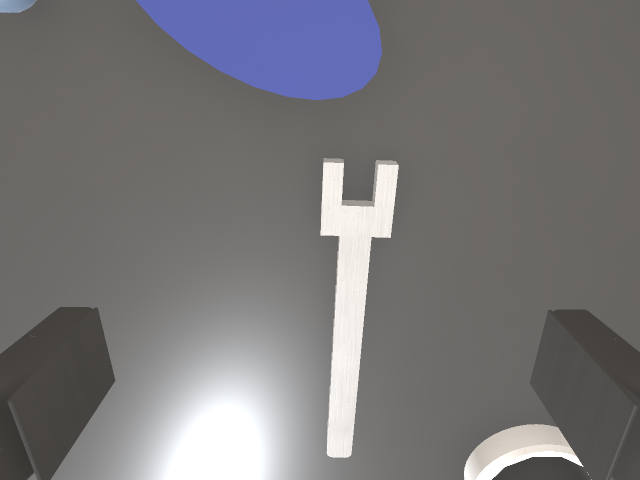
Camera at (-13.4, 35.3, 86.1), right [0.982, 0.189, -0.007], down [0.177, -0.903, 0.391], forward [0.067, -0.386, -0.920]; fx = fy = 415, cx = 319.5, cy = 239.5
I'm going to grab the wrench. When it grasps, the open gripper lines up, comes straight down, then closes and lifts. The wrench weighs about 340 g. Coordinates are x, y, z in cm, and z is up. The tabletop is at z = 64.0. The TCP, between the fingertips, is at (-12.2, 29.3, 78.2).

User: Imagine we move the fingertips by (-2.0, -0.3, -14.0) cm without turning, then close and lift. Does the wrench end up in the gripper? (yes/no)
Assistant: no

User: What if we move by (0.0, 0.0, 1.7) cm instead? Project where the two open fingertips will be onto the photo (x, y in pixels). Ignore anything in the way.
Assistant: (67, 400) and (582, 404)
